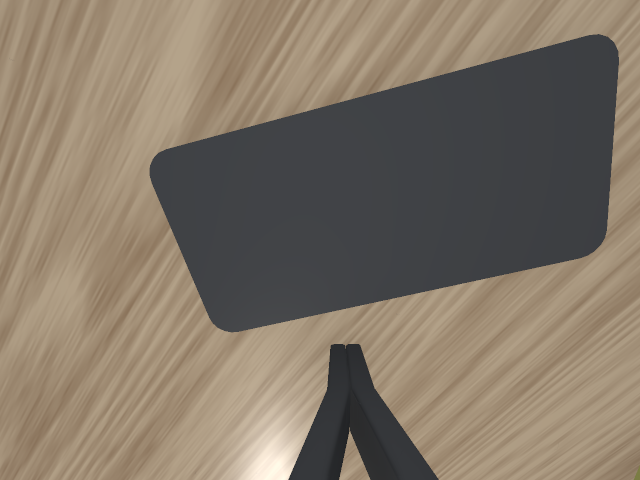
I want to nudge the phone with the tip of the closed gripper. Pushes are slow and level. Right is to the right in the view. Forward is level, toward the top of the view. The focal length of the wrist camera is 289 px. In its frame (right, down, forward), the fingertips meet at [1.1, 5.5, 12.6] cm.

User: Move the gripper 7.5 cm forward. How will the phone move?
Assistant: It slides, and turns clockwise by about 25° (seen from above).

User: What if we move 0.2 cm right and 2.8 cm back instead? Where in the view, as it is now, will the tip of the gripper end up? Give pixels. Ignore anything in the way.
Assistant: [348, 415]

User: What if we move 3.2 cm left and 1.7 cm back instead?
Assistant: [273, 396]

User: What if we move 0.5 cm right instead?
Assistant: [356, 365]

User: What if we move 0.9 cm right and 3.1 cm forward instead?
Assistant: [369, 302]

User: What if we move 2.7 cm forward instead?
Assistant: [347, 311]
